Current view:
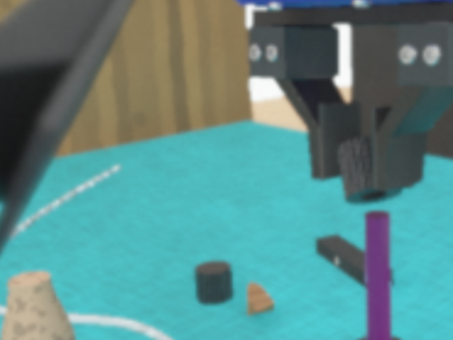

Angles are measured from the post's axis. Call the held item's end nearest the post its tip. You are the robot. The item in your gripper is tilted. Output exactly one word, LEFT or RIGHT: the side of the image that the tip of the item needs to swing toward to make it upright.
LEFT

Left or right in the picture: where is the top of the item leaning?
Left

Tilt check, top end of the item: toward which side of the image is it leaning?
Left

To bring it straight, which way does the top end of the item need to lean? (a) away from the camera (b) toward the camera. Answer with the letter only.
b

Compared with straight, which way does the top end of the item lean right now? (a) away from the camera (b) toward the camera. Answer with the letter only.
a
